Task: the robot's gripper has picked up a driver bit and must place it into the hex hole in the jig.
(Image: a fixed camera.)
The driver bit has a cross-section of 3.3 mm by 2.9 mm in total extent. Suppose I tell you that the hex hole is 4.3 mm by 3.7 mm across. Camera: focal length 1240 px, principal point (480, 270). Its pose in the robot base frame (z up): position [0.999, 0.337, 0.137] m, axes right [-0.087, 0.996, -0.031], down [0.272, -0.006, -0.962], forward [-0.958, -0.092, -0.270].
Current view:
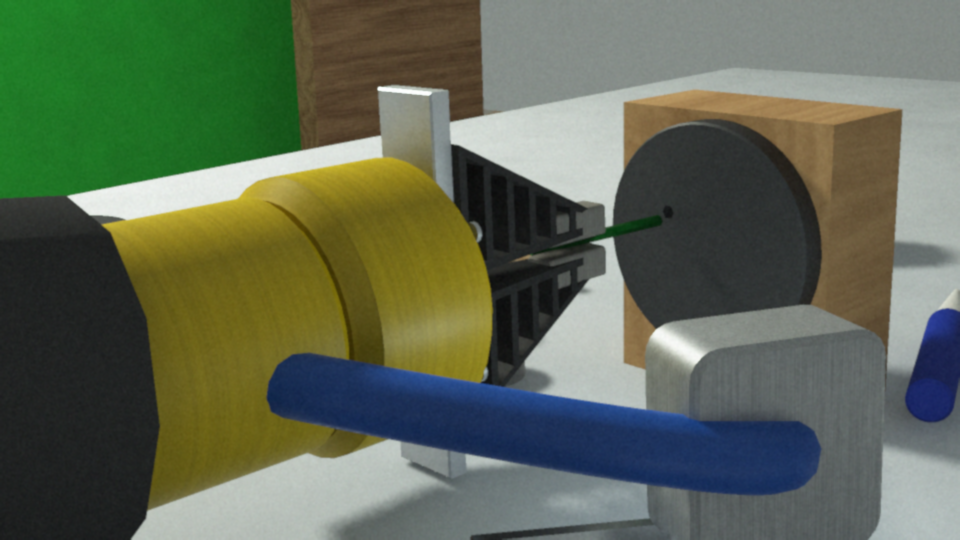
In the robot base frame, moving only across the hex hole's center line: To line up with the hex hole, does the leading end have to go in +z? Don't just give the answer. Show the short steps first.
Move down in the image ≈ -1.6 mm, along [0.24, 0.26, -0.94]
Move away from the camera ≈ -1.6 mm, along [-0.64, -0.69, -0.35]
z: -1.6 × -0.94 + -1.6 × -0.35 = 2.1 mm
Final answer: yes
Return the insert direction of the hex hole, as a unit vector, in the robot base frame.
[-0.73, 0.68, 0.00]
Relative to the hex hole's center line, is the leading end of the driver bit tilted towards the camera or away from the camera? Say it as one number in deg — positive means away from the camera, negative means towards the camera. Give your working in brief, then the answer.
Leading end at (660, 220)
10 mm back along its center line: (630, 227)
If it were straight, that would be at (637, 226)
The difference has a component of 7.7 px away from the camera
At about 2.6 px/mm, that's 7.7 / 2.6 = 3.0 mm
Its back end leans asin(3.0 / 10) = 17° that way, so its leading end points towards the camera
Final answer: -17
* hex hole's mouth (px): (668, 212)
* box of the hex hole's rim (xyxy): [662, 205, 673, 218]
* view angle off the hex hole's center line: 41°
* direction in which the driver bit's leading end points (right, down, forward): [0.90, -0.22, 0.39]
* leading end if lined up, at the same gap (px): (662, 213)
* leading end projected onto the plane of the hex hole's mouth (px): (665, 218)
